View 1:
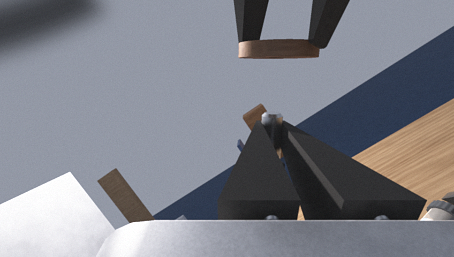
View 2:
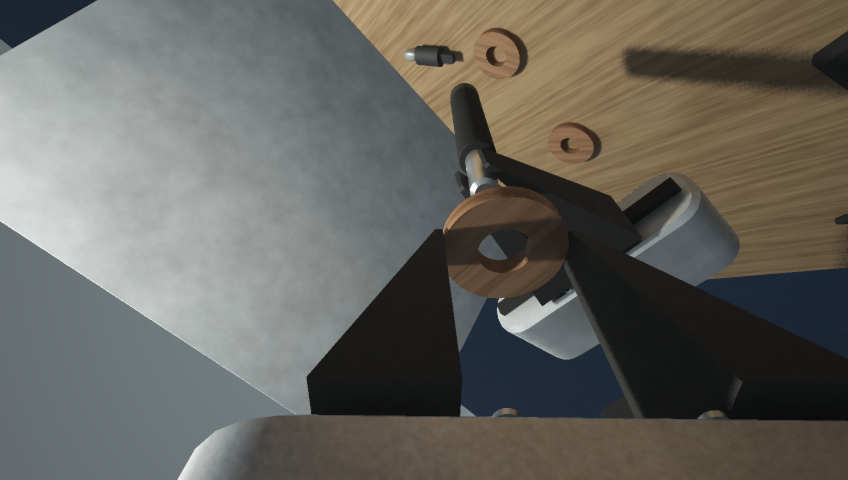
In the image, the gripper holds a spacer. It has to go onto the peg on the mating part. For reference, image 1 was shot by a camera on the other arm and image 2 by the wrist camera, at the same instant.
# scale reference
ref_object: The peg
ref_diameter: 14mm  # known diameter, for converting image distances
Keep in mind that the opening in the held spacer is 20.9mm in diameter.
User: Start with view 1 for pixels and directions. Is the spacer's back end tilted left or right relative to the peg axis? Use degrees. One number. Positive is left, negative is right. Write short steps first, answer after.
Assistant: Leading end at (277, 57)
10 mm back along its center line: (278, 40)
If it were straight, that would be at (278, 40)
The difference has a component of 0.0 px right
At about 1.68 px/mm, that's 0.0 / 1.68 = 0.0 mm
Its back end leans asin(0.0 / 10) = 0° that way
So: 0
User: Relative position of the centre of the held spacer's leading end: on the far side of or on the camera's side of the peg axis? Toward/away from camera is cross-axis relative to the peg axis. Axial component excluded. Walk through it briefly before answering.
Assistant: View 1: leading end at (277, 57), peg at (272, 112)
View 2: leading end at (501, 239), peg at (485, 193)
Let g be the gap along the axis, d the offset away from view 1's camera, and s the offset to the right in view 1
s ≈ 1.4 mm
In view 1 it looks 34.2 mm out along the axis: 0.98 g + 0.2 d = 34.2
In view 2 it looks 19.5 mm out along the axis: 0.5 g - 0.81 d - 0.31 s = 19.5
Solving: g = 35.5 mm, d = -2.7 mm
So: Camera's side
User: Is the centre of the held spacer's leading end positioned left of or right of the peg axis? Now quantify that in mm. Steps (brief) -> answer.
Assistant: Leading end at (277, 57), peg at (272, 112)
Gap along the axis ≈ 35.4 mm
Pushed straight on, it lands at (274, 113)
Its miss has a component of 2.1 px right
Scale that way ≈ 1.52 px/mm
Offset = 2.1 / 1.52 = 1.4 mm
So: 1.4 mm right
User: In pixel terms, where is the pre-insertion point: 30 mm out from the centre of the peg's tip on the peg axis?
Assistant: (274, 66)
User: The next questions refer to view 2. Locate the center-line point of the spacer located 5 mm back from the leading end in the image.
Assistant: (503, 246)
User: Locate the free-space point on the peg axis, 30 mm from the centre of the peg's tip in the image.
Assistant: (493, 228)
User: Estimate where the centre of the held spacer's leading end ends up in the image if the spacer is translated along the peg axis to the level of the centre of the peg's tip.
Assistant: (491, 195)
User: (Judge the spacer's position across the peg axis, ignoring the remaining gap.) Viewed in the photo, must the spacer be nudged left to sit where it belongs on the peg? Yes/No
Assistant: Yes
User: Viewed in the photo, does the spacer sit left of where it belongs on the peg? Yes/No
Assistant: No
